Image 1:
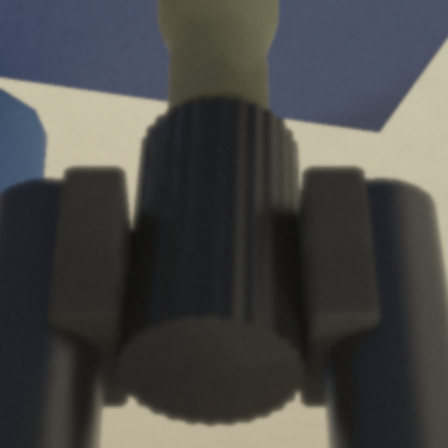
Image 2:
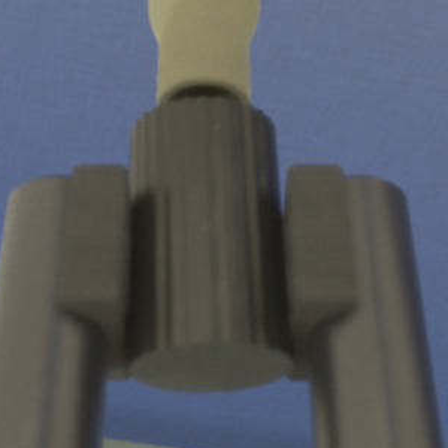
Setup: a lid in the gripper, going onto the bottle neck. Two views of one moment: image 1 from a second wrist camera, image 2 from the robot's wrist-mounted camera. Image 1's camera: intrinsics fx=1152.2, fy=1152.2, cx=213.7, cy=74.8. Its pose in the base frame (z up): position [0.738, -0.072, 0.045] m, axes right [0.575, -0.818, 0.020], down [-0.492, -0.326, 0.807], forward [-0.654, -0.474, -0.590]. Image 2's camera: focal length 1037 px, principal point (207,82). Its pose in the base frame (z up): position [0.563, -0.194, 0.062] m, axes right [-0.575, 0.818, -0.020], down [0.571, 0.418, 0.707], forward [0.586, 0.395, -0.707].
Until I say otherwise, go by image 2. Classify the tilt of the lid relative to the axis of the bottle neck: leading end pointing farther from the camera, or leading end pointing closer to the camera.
closer

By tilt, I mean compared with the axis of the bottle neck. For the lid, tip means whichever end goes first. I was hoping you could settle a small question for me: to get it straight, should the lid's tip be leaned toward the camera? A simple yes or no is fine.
No

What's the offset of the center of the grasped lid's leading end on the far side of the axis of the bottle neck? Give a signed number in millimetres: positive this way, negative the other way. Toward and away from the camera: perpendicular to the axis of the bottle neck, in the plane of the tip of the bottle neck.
0

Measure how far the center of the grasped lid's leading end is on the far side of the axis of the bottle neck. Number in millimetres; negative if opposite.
0
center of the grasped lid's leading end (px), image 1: (219,154)
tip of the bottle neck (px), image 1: (218,124)
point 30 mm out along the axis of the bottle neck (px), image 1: (219,353)
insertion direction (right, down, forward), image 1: [0.00, -0.76, 0.65]
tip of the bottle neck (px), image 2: (203,109)
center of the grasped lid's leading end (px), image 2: (202,135)
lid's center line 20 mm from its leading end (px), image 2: (207,283)
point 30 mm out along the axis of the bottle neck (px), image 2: (203,317)
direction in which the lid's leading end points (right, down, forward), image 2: [-0.03, -0.84, 0.54]
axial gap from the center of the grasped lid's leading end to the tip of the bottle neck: 4 mm
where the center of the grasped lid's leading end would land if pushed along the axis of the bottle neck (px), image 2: (202,108)
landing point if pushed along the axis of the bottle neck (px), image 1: (219,125)
